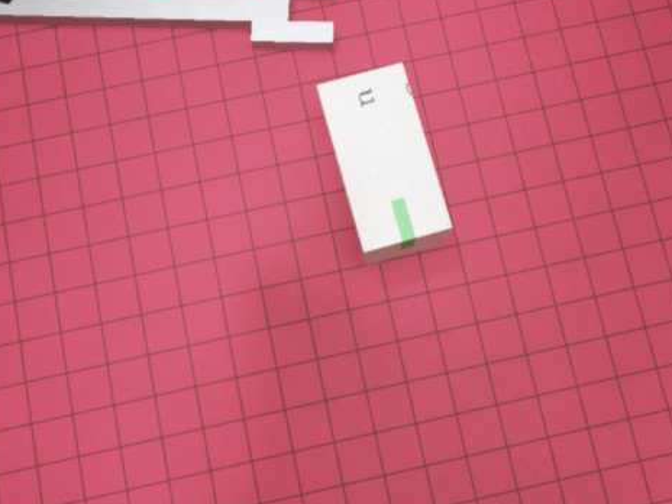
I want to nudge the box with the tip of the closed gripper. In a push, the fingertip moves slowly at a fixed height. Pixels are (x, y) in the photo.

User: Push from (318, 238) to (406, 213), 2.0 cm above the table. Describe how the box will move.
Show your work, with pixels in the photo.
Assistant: In the photo, it goes mostly right.
The center of mass is at (383, 168).
The push's line passes below the center of mass.
Pushing right, below the center of mass, turns it counterclockwise.
Answer: It slides, and turns counterclockwise by about 35° (seen from above).
